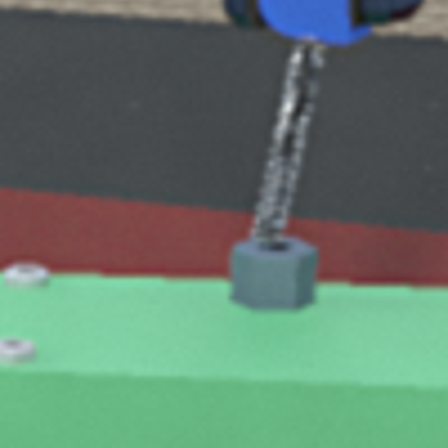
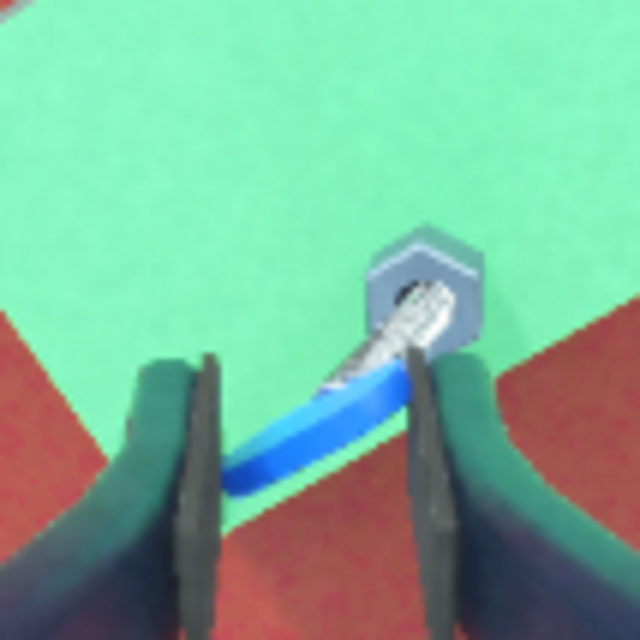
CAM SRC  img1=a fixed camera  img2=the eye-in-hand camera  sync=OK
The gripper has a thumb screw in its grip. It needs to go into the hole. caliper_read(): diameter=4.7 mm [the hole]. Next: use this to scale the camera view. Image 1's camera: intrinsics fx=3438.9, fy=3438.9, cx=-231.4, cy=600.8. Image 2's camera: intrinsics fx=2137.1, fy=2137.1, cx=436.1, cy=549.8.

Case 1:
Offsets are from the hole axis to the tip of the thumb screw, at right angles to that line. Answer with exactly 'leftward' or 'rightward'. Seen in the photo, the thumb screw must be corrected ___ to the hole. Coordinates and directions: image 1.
rightward
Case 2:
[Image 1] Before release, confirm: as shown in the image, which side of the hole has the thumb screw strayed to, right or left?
Left
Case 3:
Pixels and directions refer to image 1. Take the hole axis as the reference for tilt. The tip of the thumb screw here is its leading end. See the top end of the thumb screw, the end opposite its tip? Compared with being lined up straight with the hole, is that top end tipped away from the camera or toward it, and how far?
Toward the camera, 5 degrees.
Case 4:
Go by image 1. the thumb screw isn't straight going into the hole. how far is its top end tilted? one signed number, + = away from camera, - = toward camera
-5°
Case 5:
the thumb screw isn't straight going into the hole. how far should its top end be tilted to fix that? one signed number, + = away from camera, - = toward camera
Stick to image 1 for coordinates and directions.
+5°
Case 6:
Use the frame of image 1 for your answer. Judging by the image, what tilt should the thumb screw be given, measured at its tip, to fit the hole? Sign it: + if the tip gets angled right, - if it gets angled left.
9°
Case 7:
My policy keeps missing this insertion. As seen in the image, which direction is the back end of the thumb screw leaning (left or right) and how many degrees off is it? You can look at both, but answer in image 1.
Right, 9 degrees
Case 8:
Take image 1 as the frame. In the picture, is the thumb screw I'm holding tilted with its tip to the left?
Yes
